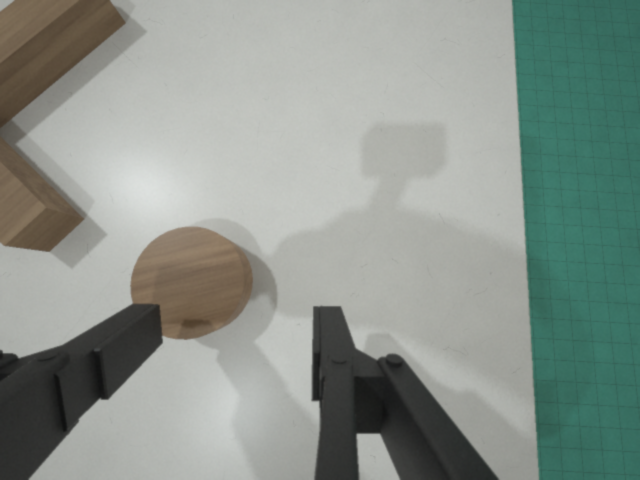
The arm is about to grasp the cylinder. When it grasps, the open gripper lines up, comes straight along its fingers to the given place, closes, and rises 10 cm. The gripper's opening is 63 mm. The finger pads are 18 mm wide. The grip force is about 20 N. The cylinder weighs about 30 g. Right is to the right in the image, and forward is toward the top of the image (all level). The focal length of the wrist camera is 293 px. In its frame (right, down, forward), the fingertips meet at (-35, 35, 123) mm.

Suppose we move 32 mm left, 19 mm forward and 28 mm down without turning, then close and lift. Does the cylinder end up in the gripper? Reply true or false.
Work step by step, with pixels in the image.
Open fingertips: (132, 278) and (253, 280)
Their height above the table: 10 mm
Way in: clear.
The fingers overlap it by 15 mm from their tips.
Width at the pads: 54 mm
Once gripped, the pads press on it head-on.
Weight: about 30 g
Center of mass: (196, 281)
The pads can hold that.
Answer: true
